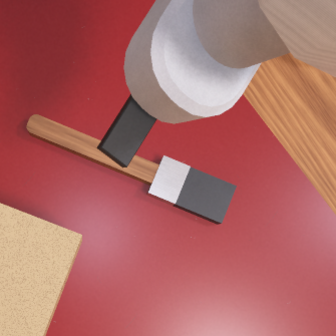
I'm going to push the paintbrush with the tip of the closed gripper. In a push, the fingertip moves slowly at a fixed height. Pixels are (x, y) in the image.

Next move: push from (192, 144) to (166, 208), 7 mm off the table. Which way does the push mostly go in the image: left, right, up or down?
down

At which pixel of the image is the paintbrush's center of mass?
(144, 171)

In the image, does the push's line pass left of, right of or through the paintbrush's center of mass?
Right of it

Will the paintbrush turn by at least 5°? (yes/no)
yes
